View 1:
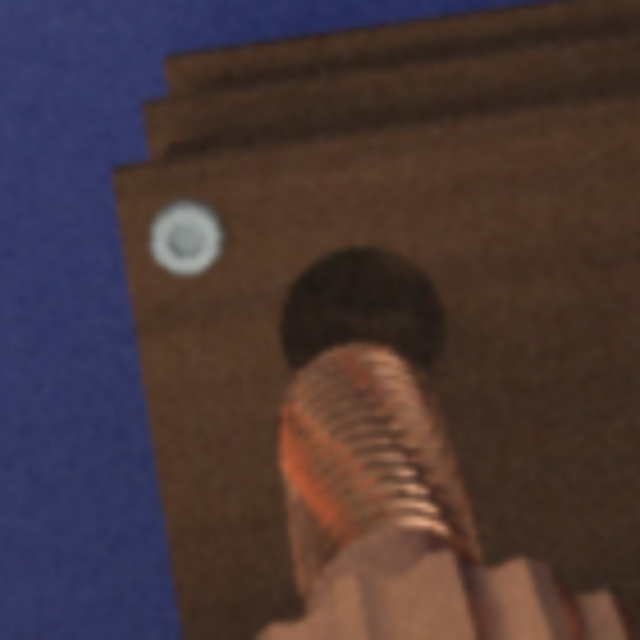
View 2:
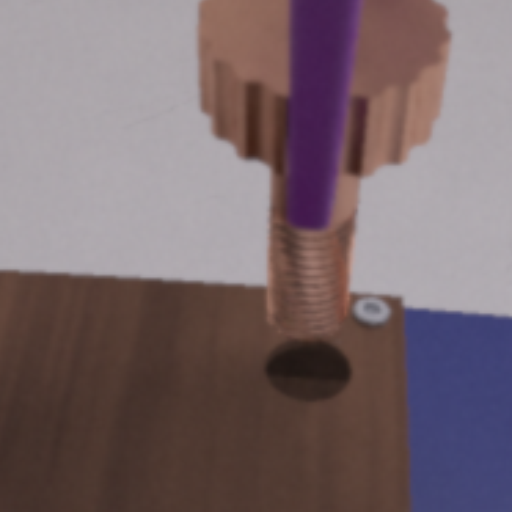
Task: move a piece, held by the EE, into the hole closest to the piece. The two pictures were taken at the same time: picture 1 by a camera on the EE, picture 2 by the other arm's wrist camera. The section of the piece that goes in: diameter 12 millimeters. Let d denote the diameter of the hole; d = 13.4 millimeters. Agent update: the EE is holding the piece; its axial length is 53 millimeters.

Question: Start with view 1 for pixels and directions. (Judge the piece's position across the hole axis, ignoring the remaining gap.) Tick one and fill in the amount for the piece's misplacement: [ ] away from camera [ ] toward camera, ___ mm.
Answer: Away from camera, 1.1 mm

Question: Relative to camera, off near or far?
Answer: Far

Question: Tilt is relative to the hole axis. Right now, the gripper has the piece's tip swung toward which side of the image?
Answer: Left

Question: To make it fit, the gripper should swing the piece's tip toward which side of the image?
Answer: Right

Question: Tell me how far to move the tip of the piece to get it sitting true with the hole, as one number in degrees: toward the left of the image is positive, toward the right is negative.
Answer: -8°
